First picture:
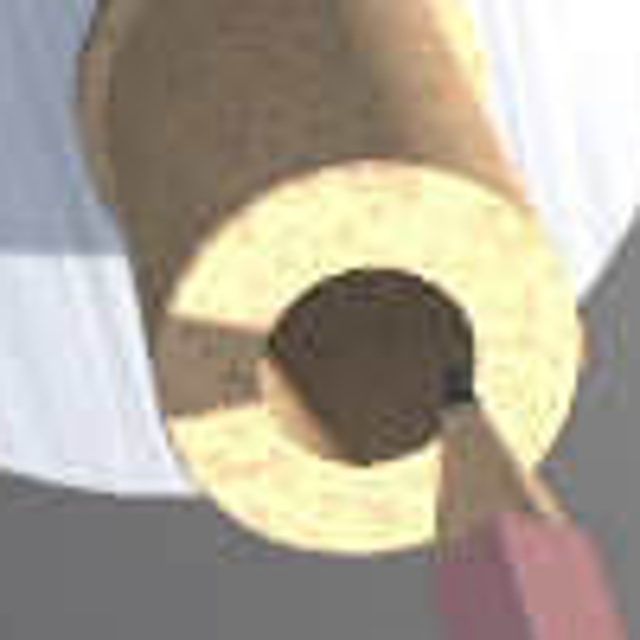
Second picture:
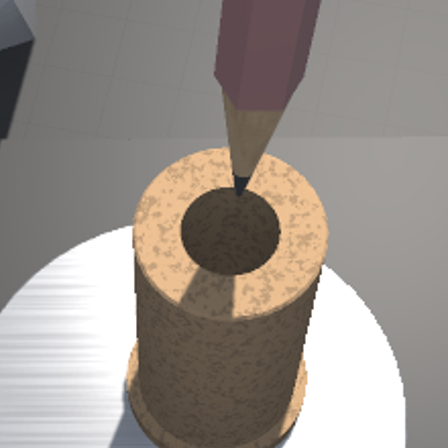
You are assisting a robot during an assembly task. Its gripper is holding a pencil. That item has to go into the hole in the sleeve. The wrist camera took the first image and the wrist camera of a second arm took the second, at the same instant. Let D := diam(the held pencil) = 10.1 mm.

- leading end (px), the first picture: x=452, y=376
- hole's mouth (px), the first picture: x=369, y=368
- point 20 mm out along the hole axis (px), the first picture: x=423, y=529
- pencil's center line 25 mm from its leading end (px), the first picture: x=517, y=604
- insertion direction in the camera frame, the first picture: [-0.13, -0.51, 0.85]
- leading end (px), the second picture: x=239, y=192
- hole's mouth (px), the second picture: x=230, y=230
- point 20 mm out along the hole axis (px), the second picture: x=239, y=134
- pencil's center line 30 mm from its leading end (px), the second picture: x=265, y=38
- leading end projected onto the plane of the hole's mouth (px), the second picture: x=238, y=199
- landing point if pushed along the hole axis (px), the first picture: x=448, y=364
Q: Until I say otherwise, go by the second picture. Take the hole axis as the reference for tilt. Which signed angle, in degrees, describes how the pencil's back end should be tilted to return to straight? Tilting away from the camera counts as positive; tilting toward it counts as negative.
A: +2°
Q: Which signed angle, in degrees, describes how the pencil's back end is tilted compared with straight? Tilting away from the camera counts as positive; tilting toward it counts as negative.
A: -2°
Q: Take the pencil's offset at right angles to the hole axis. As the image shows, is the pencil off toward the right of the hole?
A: Yes
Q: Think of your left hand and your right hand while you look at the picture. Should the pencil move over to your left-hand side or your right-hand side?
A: It should move over to the left-hand side.
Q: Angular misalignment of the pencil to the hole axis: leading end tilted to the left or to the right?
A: left
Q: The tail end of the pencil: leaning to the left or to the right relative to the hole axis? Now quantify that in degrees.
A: right, 2 deg
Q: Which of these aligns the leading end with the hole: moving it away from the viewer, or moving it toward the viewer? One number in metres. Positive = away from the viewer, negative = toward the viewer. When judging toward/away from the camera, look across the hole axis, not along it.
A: -0.0047
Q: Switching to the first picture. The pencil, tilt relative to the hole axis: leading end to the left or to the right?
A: right
